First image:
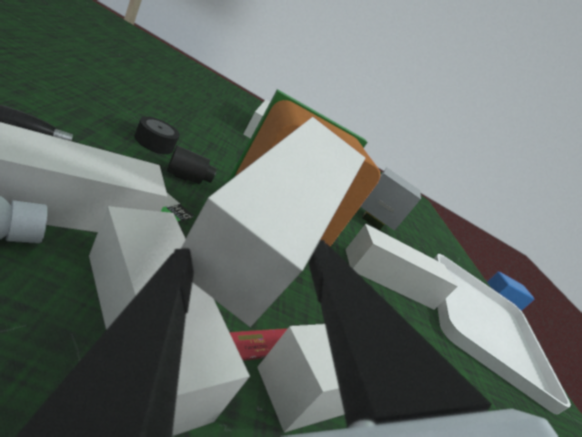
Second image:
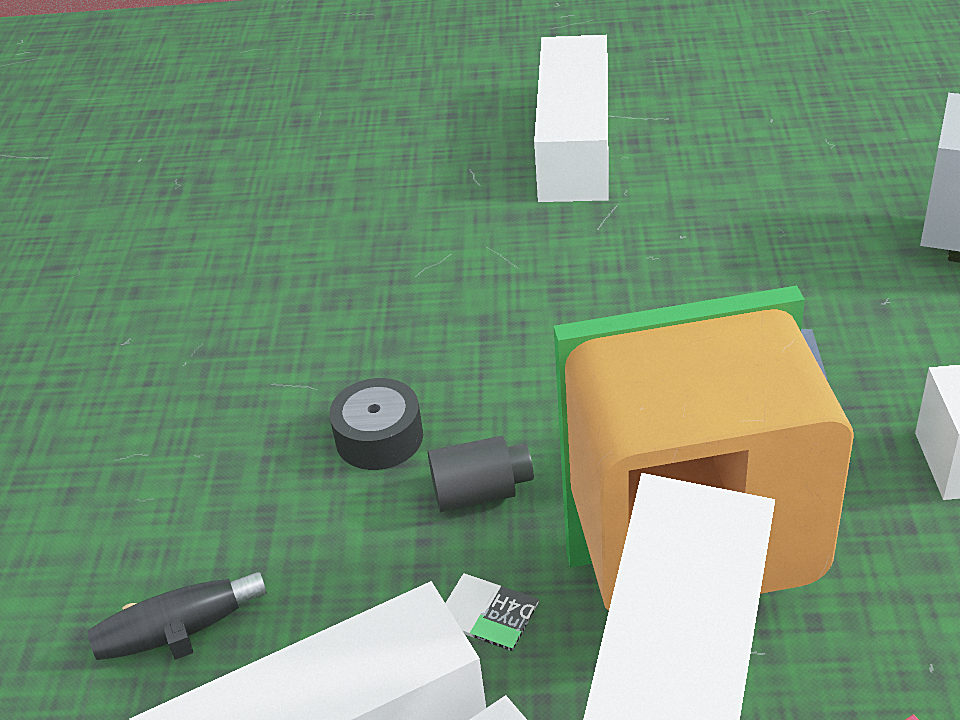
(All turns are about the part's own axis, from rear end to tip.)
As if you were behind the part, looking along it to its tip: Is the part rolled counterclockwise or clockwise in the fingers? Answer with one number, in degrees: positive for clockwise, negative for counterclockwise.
32
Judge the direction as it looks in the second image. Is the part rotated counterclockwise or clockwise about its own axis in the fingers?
Clockwise
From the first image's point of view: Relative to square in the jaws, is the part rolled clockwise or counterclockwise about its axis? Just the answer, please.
Clockwise
